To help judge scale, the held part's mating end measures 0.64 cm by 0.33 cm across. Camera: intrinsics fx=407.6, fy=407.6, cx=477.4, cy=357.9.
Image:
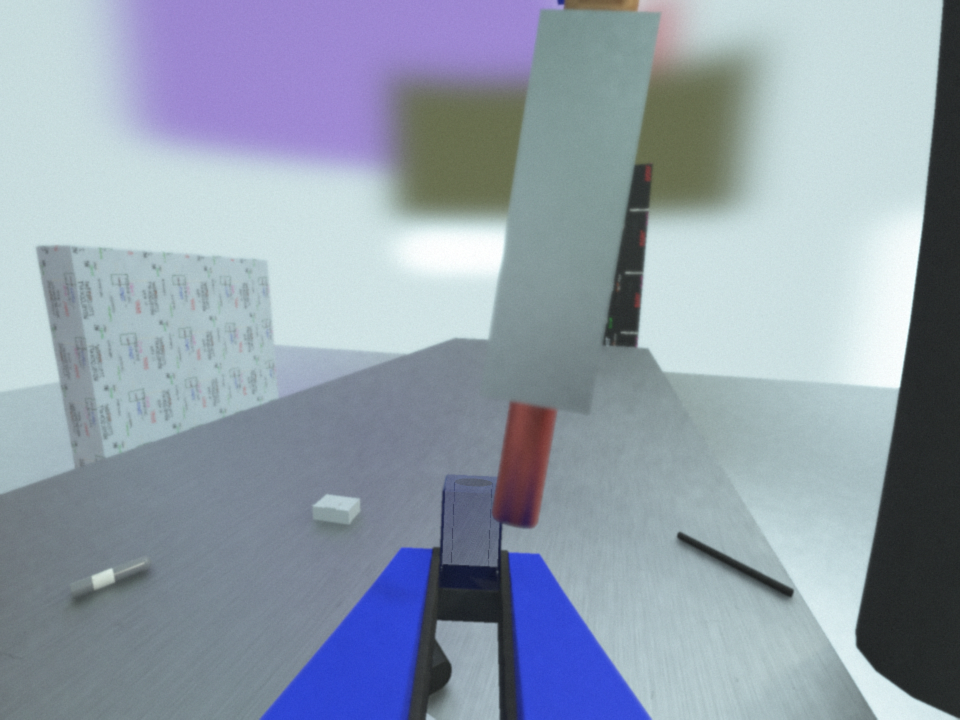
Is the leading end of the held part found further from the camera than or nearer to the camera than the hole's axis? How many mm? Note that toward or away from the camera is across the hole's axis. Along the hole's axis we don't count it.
18.8 mm nearer
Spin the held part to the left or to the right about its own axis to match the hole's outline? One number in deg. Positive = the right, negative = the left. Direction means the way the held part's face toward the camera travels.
10
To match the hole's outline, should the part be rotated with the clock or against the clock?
against
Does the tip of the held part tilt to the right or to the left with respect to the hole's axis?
Left
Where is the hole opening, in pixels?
[473, 482]
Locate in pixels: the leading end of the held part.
[513, 521]
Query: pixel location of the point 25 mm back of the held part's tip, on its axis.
[544, 340]
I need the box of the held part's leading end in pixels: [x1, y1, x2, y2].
[493, 515, 534, 528]
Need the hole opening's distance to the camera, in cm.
7.8 cm
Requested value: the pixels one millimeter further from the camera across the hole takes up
2.1
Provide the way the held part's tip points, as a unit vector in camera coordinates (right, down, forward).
[-0.15, 0.99, 0.08]
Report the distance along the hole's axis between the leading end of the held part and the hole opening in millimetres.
2.1 mm
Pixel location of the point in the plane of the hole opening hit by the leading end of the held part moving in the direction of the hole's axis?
[513, 536]
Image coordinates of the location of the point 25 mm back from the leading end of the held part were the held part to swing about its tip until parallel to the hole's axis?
[523, 338]
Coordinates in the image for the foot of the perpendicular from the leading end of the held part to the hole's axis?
[474, 470]
